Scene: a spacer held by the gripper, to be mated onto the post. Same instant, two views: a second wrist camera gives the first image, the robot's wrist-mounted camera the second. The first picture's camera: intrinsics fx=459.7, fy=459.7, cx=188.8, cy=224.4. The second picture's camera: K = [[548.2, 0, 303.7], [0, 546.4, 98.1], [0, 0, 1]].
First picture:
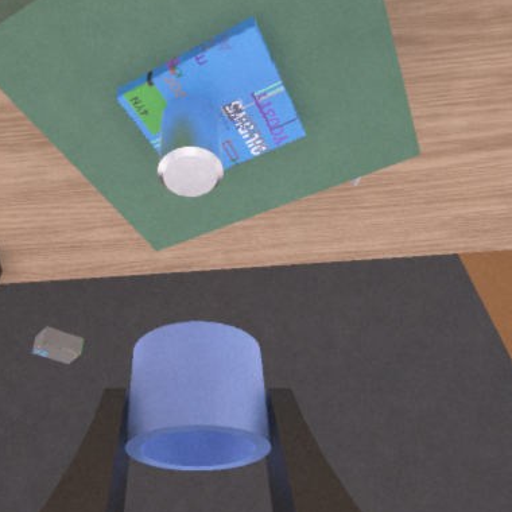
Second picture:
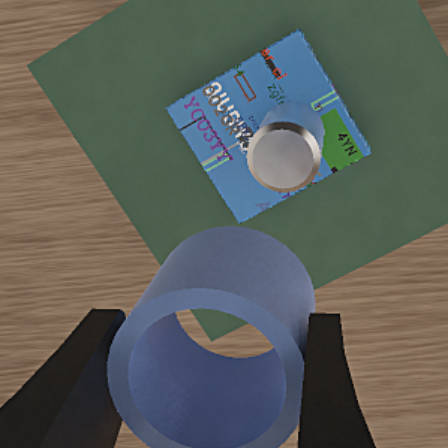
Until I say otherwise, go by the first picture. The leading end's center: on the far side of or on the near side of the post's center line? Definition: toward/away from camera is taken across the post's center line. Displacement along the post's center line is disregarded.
Near side

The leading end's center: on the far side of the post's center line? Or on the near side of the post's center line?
Near side

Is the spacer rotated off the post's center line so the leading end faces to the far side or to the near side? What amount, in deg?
Near side, 0.4°

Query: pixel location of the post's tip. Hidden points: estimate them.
[190, 177]

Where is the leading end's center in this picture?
[196, 353]

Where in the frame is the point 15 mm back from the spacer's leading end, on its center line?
[197, 419]

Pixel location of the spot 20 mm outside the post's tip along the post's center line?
[190, 219]

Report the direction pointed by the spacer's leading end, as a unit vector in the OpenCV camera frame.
[0.00, -0.74, 0.67]

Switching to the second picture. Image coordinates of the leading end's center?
[235, 301]

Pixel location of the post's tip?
[282, 159]

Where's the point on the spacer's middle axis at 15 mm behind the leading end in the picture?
[216, 354]

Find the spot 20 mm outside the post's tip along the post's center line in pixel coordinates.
[274, 182]

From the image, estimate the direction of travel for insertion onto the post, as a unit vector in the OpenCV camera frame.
[0.07, -0.19, 0.98]

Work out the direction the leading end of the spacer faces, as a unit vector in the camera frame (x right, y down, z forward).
[0.07, -0.18, 0.98]

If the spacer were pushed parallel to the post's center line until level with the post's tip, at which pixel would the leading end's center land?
[278, 176]

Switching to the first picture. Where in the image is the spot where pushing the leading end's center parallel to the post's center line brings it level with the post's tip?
[194, 164]
